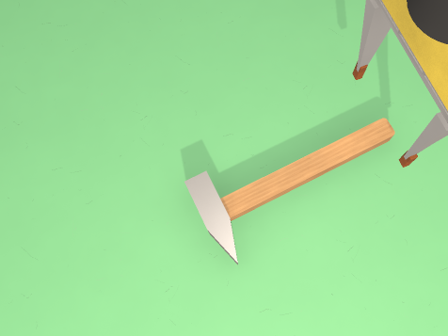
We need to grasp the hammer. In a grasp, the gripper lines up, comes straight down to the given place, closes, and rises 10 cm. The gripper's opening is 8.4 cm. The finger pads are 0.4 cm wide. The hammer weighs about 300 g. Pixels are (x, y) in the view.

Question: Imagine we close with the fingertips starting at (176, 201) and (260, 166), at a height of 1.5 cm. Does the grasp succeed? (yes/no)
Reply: yes
